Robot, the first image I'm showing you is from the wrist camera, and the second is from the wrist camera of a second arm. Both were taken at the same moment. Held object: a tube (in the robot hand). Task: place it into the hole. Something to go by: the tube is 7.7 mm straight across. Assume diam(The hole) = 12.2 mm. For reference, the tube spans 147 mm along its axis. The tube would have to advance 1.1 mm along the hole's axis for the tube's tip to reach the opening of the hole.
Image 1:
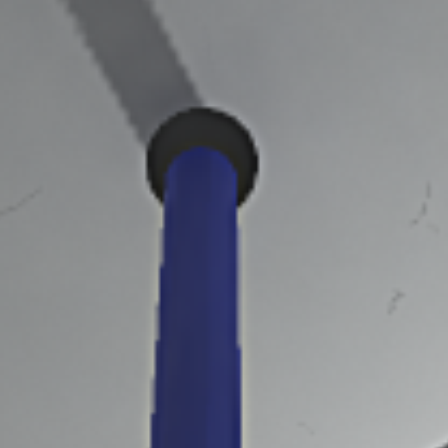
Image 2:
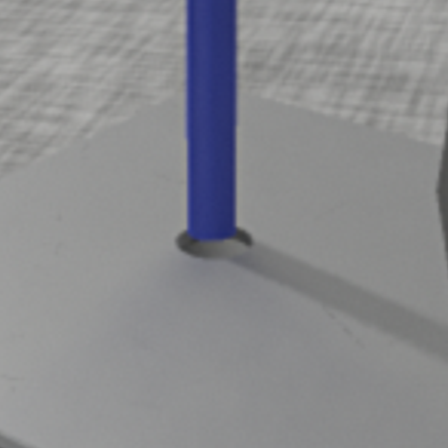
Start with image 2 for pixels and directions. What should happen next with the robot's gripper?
It's lined up and straight, so slide it straight in.
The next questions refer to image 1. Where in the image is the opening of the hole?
(201, 165)
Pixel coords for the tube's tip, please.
(201, 183)
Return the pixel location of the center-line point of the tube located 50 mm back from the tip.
(197, 388)
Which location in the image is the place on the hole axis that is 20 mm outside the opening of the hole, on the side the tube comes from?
(201, 236)
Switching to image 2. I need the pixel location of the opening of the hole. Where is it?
(214, 241)
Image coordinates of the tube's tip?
(212, 230)
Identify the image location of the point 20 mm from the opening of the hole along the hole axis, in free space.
(213, 123)
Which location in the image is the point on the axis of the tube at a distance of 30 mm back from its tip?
(211, 50)
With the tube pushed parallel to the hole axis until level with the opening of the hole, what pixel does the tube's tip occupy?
(212, 236)
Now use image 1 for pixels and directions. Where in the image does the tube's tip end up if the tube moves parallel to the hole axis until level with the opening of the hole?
(201, 179)
